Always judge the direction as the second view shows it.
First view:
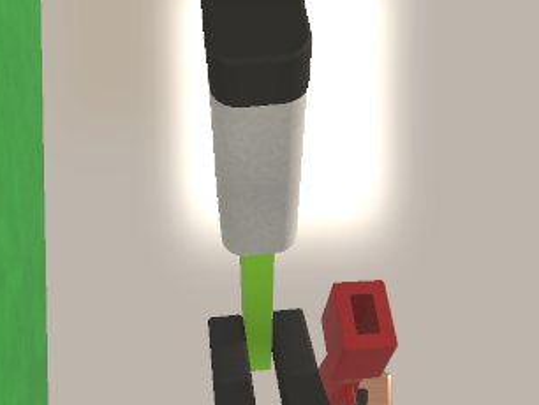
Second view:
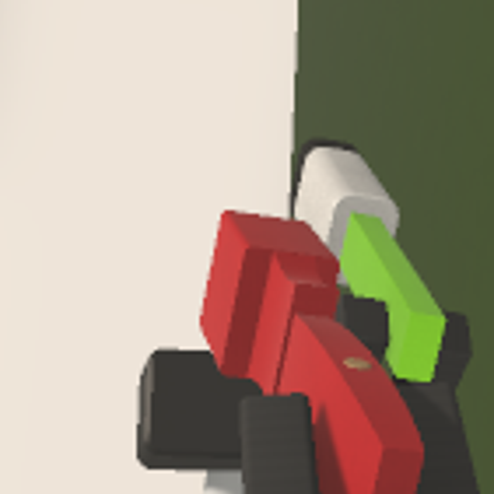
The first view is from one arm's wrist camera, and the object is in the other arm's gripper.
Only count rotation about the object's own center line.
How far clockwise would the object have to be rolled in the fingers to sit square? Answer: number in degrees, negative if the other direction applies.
-15
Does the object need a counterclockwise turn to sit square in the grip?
Yes
